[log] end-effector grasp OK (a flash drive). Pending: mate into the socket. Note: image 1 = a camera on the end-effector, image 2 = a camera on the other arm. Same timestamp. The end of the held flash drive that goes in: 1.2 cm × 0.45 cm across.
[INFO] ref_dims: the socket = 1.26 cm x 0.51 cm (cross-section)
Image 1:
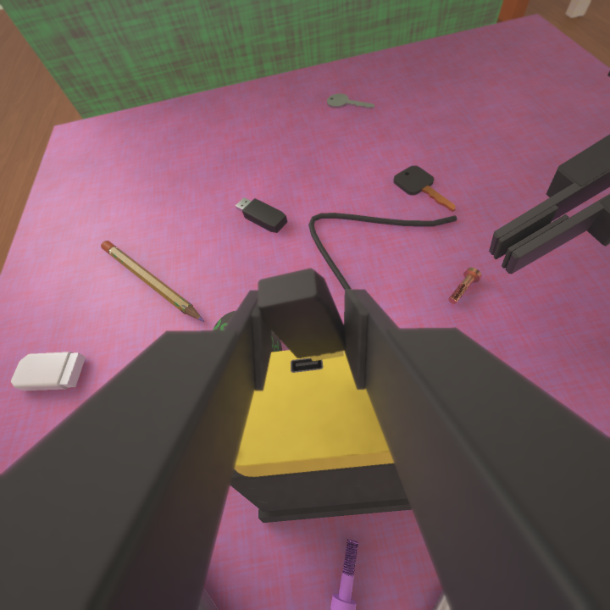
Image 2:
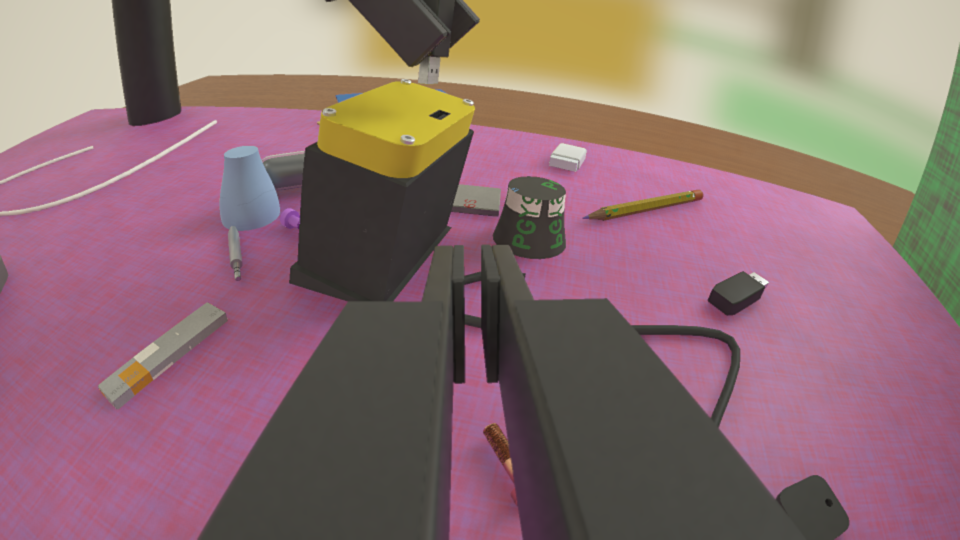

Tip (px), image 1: (327, 353)
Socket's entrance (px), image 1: (306, 364)
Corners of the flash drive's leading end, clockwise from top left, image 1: (311, 350), (342, 344), (344, 356), (312, 361)
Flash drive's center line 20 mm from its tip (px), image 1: (314, 332)
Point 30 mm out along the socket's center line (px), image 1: (295, 320)
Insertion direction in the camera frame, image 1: [0.14, 0.65, 0.74]
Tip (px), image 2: (428, 83)
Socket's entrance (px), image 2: (439, 114)
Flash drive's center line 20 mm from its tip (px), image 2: (432, 37)
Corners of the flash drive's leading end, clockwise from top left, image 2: (417, 83), (428, 83), (438, 84), (427, 84)
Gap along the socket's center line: 15.0 mm
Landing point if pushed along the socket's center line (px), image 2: (420, 115)
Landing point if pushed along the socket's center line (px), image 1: (330, 373)
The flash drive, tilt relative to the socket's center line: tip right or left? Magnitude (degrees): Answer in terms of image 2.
8.4 degrees right
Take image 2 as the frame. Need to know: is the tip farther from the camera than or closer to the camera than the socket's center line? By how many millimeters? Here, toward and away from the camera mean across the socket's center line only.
7.5 mm closer
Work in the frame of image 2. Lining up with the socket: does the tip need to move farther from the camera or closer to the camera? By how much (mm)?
7.5 mm farther
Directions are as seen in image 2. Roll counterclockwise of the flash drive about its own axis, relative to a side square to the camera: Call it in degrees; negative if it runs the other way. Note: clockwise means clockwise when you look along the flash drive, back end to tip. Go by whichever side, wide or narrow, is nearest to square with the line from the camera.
-22.9
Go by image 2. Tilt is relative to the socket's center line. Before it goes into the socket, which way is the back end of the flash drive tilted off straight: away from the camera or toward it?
The back end is tilted 12.2° away from the camera.
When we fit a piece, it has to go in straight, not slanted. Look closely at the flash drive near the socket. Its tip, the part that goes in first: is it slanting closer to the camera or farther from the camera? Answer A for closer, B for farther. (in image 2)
A
